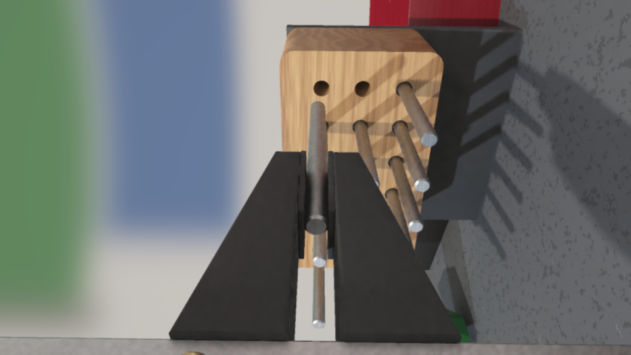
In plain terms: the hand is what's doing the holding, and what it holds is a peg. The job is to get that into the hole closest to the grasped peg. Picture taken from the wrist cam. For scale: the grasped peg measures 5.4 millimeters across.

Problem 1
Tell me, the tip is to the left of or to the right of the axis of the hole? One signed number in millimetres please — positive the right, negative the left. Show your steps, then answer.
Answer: Tip at (317, 107), hole at (321, 88)
Gap along the axis ≈ 28.9 mm
Pushed straight in, it lands at (318, 82)
Its miss has a component of 3.5 px to the left
Scale that way ≈ 2.43 px/mm
Offset = 3.5 / 2.43 = 1.4 mm
=> -1.4
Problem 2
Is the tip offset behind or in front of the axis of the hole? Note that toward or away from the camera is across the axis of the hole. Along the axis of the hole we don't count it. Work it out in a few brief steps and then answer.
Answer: Tip at (317, 107), hole at (321, 88)
Gap along the axis ≈ 28.9 mm
Pushed straight in, it lands at (318, 82)
Its miss has a component of 6.5 px toward the viewer
Scale that way ≈ 2.36 px/mm
Offset = 6.5 / 2.36 = 2.8 mm
=> In front
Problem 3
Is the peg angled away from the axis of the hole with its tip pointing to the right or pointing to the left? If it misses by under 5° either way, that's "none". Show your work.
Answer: Tip at (317, 107)
50 mm back along its center line: (316, 179)
If it were straight, that would be at (316, 179)
The difference has a component of 0.0 px to the right
At about 3.95 px/mm, that's 0.0 / 3.95 = 0.0 mm
Its rear end leans asin(0.0 / 50) = 0° that way
=> none
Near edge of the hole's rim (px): (321, 80)
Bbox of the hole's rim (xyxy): [313, 80, 329, 96]
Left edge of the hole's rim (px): (313, 88)
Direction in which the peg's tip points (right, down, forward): [0.01, -0.50, 0.86]
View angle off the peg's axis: 21°
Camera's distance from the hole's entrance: 18.3 cm
